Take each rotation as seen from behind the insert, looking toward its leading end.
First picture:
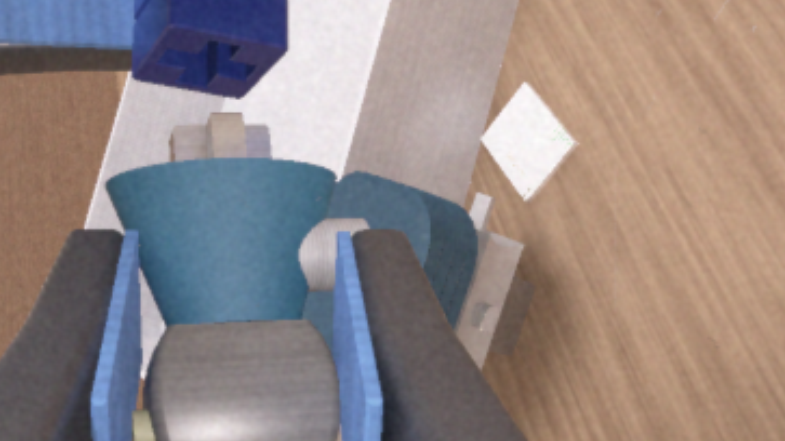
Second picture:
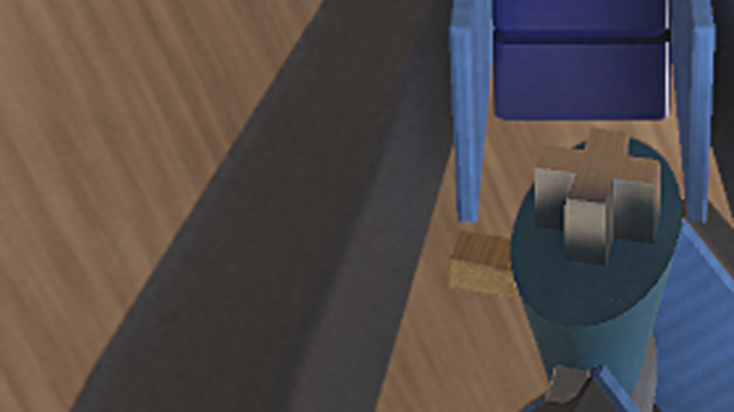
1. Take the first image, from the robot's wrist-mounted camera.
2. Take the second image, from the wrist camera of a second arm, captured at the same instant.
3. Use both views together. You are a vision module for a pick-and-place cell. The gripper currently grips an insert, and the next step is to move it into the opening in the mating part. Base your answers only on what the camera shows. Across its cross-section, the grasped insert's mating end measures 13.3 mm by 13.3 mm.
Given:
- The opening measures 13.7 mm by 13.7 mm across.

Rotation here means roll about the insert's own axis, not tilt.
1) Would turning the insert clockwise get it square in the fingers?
no
